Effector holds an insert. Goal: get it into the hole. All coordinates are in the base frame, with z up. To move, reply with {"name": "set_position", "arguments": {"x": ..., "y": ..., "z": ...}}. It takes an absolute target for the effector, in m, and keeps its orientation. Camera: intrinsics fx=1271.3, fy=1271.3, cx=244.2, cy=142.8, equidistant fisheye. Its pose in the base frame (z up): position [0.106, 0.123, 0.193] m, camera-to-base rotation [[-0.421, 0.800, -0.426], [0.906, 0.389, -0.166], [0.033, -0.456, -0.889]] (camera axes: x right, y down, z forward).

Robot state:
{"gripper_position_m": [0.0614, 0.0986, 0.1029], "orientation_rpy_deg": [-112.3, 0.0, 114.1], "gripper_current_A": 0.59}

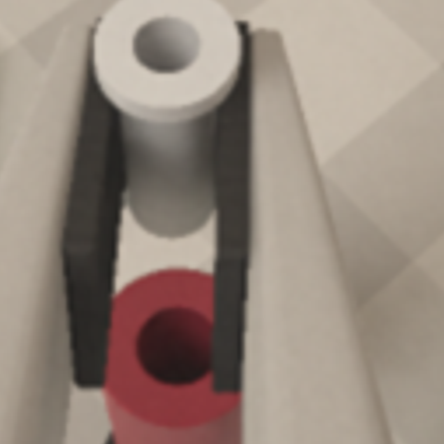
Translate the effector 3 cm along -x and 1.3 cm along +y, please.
{"name": "set_position", "arguments": {"x": 0.0314, "y": 0.1116, "z": 0.1029}}

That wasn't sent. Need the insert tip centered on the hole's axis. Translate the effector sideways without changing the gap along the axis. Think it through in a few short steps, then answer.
Now at [0.0614, 0.0986, 0.1029]
Move by [-0.0004, -0.0004, 0.0000]
x: 0.0614 - 0.0004 = 0.0610
y: 0.0986 - 0.0004 = 0.0982
z: 0.1029 + 0.0000 = 0.1029
Answer: {"name": "set_position", "arguments": {"x": 0.0610, "y": 0.0982, "z": 0.1029}}
